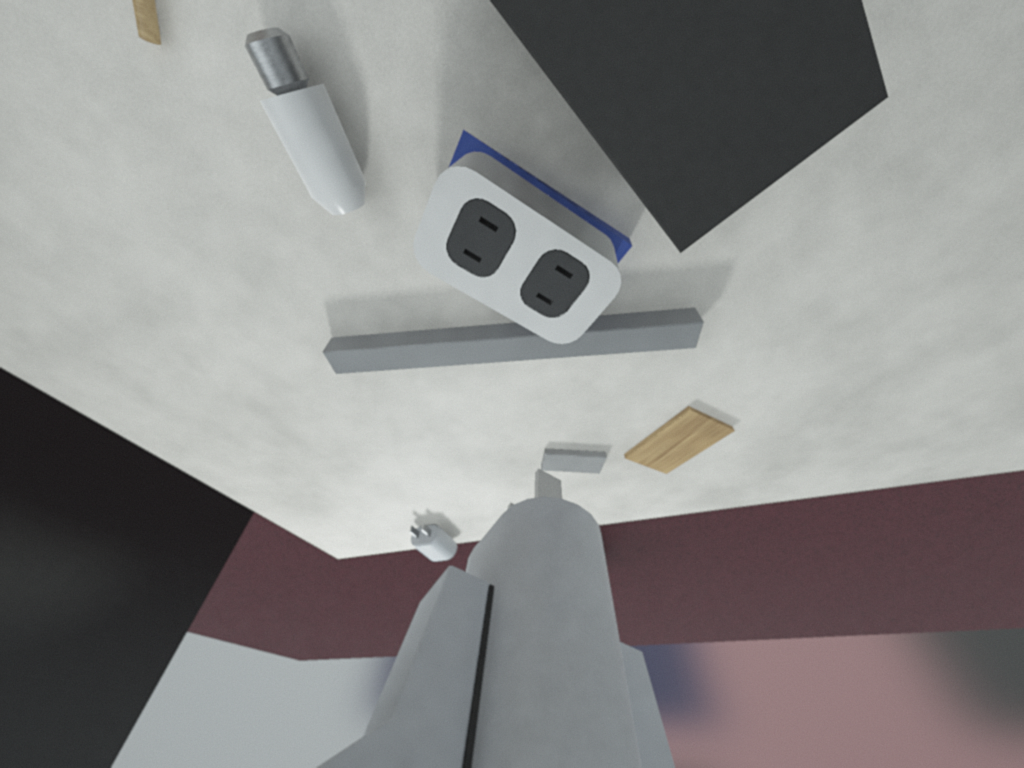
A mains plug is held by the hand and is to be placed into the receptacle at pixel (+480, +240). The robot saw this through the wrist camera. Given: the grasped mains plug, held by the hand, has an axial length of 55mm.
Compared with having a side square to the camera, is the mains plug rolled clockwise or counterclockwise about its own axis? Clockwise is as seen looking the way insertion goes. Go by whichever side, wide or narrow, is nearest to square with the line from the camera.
Clockwise
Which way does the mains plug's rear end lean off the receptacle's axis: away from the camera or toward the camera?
Toward
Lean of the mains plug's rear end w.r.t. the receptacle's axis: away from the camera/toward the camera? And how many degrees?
Toward, 14.5°
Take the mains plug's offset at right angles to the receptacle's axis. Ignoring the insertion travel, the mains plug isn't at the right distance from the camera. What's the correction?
Bring it closer to the camera.
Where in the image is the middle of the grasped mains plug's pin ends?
x=533, y=492
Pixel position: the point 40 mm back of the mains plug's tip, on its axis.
x=527, y=691
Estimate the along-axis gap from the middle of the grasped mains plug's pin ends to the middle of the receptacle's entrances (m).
0.077 m
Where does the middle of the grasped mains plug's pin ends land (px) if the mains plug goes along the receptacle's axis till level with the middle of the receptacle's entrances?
x=548, y=325
